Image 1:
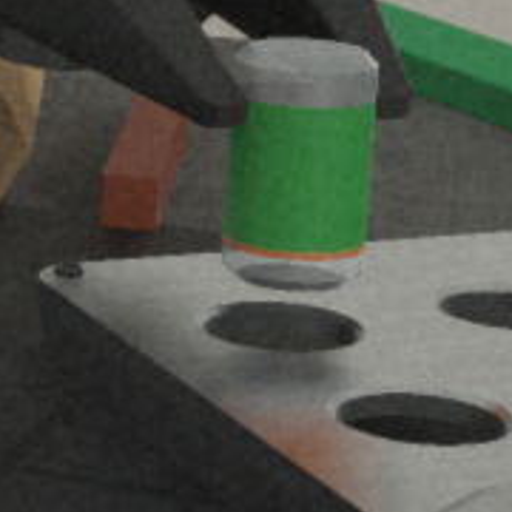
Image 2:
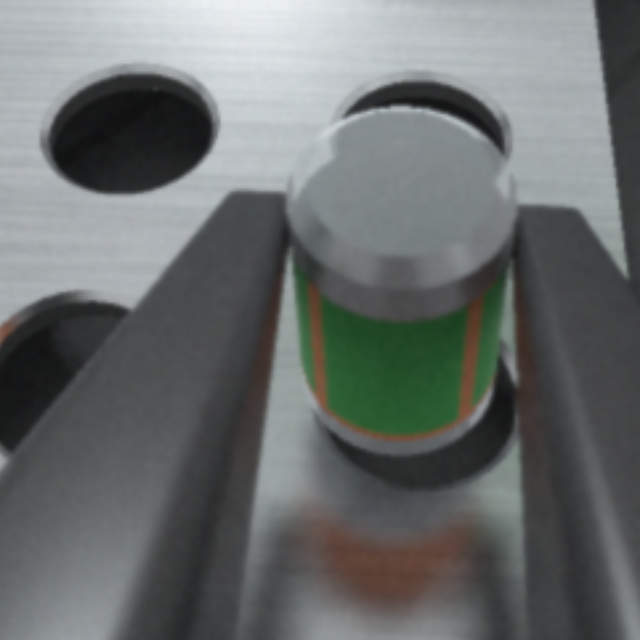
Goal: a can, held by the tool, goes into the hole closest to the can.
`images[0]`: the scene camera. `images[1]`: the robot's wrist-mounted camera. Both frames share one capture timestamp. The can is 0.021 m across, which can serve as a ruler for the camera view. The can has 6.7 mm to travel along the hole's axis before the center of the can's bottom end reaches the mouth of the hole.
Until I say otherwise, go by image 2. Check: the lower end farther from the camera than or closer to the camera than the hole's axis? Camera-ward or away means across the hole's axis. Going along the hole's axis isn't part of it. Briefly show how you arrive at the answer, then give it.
Image 2: lower end at (397,376), hole at (418,391)
Image 1: lower end at (291,277), hole at (280,325)
Let g be the gap along the axis, d the offset away from image 2's camera, and s the offset to the right in image 2
s ≈ -2.4 mm
In image 2 it looks 1.4 mm out along the axis: 0.52 g + 0.86 d + 0.01 s = 1.4
In image 1 it looks 7.4 mm out along the axis: 0.96 g - 0.26 d - 0.13 s = 7.4
Solving: g = 6.7 mm, d = -2.4 mm
Answer: closer

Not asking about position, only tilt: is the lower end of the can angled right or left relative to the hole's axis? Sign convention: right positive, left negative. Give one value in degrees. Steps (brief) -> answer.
Lower end at (397,376)
30 mm back along its center line: (400,213)
If it were straight, that would be at (406,206)
The difference has a component of 5.1 px left
At about 10.75 px/mm, that's 5.1 / 10.75 = 0.5 mm
Its top leans asin(0.5 / 30) = 1° that way, so its lower end points right
Answer: 1

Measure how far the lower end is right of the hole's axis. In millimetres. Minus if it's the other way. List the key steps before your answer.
Lower end at (397,376), hole at (418,391)
Gap along the axis ≈ 6.7 mm
Pushed straight in, it lands at (396,407)
Its miss has a component of 21.0 px left
Scale that way ≈ 8.7 px/mm
Offset = 21.0 / 8.7 = 2.4 mm
Answer: -2.4

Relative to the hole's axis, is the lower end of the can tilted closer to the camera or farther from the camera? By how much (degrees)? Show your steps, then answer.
If it were straight, the can would be seen about 32° from end-on
It's seen about 30° from end-on
Its top leans 32 - 30 = 2° closer to the camera, so its lower end points farther from the camera
Answer: 2° farther
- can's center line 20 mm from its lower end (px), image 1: (300,147)
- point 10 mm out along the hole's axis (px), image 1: (284,261)
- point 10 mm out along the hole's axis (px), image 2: (421,344)
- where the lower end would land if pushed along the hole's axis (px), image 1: (288,320)

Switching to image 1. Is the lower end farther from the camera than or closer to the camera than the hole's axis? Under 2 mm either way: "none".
farther

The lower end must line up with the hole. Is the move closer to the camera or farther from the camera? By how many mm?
3.2 mm closer
